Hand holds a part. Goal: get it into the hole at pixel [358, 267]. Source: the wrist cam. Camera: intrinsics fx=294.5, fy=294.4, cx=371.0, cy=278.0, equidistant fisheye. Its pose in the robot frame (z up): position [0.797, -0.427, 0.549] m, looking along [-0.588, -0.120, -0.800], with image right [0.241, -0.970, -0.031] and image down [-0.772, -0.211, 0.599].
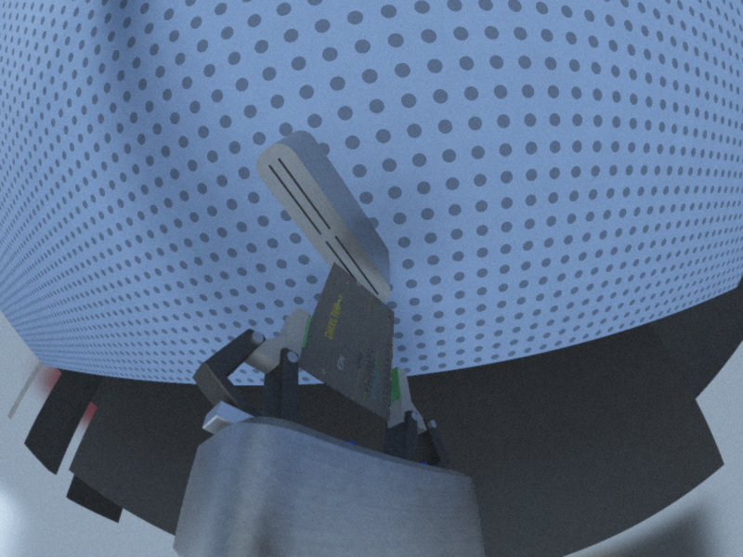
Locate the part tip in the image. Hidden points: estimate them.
(365, 288)
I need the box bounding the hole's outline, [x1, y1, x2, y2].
[335, 236, 378, 294]
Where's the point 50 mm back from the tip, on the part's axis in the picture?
(355, 340)
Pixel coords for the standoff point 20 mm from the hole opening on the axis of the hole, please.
(355, 285)
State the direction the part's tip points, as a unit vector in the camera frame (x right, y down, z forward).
[0.08, -0.52, 0.85]
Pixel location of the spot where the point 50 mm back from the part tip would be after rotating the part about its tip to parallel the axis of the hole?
(360, 346)
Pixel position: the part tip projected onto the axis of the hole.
(356, 277)
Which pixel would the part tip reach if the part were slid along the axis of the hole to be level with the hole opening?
(366, 277)
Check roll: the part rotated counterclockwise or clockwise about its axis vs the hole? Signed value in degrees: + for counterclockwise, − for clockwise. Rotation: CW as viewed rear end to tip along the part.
17
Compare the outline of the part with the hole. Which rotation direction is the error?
Counterclockwise
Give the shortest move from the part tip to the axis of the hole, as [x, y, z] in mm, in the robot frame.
[6.8, 7.2, 0.0]
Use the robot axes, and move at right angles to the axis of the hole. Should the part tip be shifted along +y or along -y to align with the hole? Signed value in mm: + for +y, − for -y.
7
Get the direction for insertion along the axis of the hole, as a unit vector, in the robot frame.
[0.00, 0.00, -1.00]
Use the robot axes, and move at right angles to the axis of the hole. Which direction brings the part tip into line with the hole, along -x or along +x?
+x
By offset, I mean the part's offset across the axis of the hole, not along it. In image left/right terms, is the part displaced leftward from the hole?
No
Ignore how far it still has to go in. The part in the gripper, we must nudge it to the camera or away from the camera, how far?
To the camera, 8 mm.
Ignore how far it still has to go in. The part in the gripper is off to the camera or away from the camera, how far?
Away from the camera, 8 mm.
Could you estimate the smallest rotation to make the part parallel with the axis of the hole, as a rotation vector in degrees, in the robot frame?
[4, -5, 0]
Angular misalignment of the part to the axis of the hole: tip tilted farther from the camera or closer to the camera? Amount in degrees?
Farther, 5 degrees
